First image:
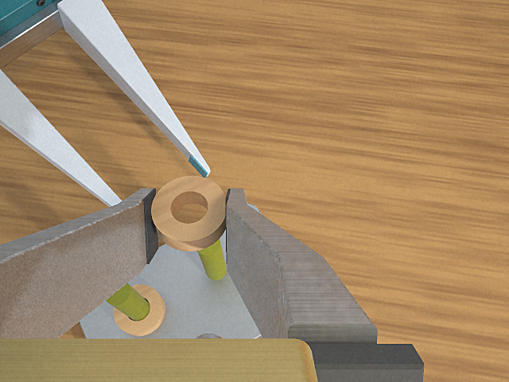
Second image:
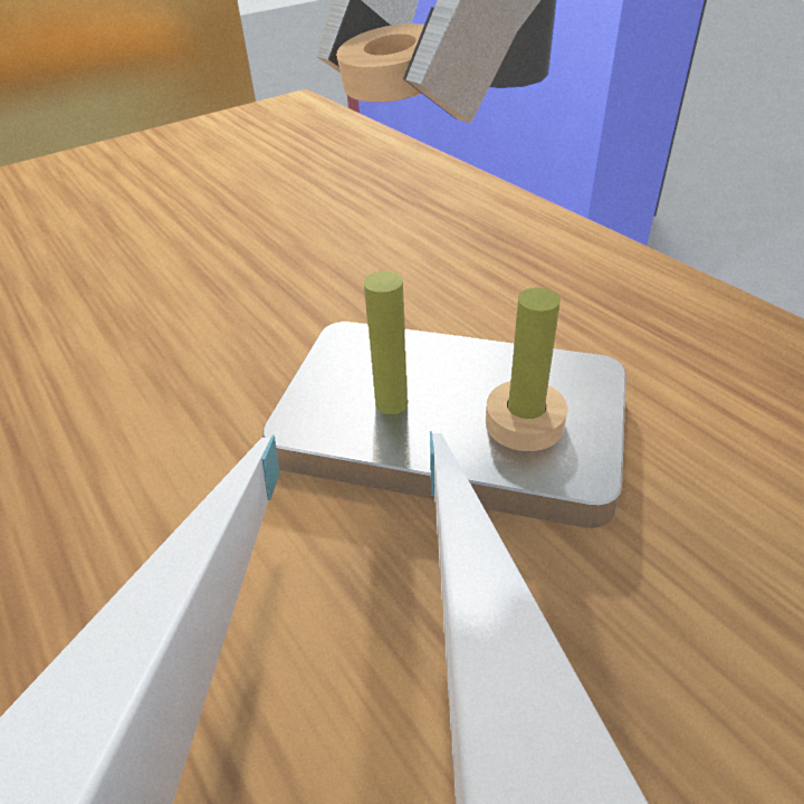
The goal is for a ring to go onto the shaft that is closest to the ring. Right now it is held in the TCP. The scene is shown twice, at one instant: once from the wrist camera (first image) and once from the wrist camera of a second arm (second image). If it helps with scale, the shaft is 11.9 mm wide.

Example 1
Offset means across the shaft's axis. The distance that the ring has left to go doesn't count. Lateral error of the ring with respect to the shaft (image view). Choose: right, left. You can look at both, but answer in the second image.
Right

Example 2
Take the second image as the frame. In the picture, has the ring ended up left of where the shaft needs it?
No

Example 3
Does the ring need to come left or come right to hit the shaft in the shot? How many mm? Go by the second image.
Left, 6.4 mm

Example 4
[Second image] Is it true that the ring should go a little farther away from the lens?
No

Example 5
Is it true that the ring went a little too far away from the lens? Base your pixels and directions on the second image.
Yes

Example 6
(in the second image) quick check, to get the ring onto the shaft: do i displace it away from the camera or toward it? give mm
toward the camera, 5.6 mm

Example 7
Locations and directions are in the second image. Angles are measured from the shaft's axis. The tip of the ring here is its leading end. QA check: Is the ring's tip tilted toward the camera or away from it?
The tip is tilted 5° away from the camera.

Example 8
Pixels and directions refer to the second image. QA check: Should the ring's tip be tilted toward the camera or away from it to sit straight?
The tip should be tilted 5° toward the camera.

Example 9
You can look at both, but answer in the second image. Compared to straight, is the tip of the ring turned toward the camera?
No

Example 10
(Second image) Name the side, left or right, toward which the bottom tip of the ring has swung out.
right

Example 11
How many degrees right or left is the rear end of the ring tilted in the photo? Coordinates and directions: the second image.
6° left.
